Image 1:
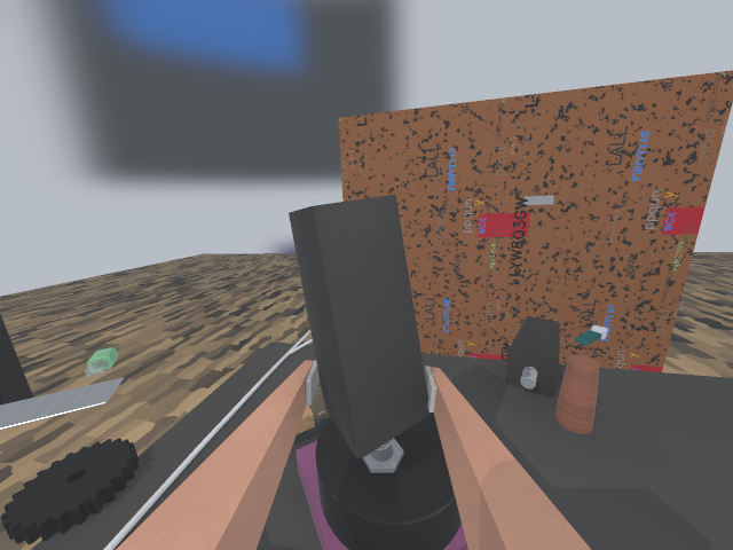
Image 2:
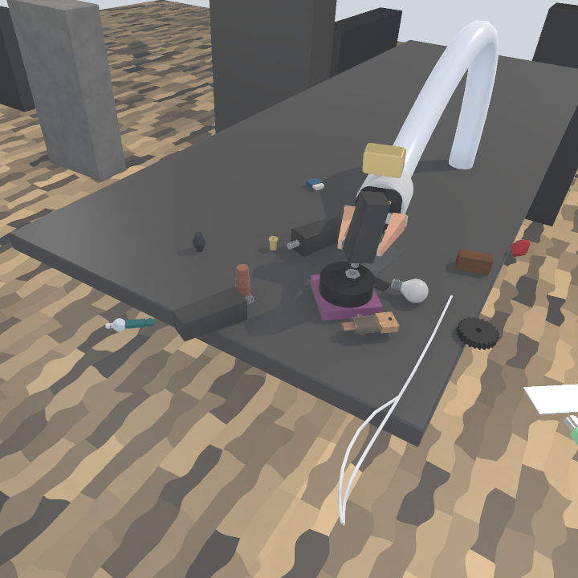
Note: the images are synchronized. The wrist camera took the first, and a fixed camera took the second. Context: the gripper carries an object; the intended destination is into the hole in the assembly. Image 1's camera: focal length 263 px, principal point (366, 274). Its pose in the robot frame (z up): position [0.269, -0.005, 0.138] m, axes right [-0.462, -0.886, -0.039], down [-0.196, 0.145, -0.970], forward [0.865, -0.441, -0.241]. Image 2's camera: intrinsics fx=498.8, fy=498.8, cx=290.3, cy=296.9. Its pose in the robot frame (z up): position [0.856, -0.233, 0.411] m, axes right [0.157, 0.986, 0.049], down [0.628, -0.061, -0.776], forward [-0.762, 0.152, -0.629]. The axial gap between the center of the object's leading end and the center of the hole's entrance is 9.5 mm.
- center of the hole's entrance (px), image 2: (352, 273)
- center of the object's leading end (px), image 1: (380, 441)
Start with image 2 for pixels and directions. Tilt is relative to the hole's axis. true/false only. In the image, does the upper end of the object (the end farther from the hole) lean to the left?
false
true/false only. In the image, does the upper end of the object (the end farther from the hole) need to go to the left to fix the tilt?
true
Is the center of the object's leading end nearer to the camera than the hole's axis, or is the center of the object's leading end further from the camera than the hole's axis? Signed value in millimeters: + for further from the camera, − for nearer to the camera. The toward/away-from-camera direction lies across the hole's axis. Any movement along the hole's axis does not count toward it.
4
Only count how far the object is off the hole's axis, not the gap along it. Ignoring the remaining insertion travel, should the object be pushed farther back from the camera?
No.
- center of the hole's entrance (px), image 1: (381, 450)
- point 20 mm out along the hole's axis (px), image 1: (380, 413)
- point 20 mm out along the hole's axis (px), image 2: (354, 260)
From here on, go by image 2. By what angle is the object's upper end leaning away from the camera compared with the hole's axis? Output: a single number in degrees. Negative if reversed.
-1
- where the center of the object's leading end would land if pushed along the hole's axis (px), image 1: (381, 458)
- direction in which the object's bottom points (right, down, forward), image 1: [0.15, 0.96, 0.24]
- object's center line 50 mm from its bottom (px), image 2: (364, 233)
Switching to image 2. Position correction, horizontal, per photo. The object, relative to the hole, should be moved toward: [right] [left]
Left
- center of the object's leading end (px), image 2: (354, 265)
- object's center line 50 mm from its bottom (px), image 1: (362, 336)
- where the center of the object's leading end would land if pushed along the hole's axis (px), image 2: (353, 271)
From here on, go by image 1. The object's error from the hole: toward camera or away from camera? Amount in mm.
Toward camera, 4 mm.
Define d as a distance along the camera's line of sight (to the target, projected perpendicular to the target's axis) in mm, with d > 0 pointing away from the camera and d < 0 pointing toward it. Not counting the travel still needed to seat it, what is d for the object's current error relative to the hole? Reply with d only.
-4
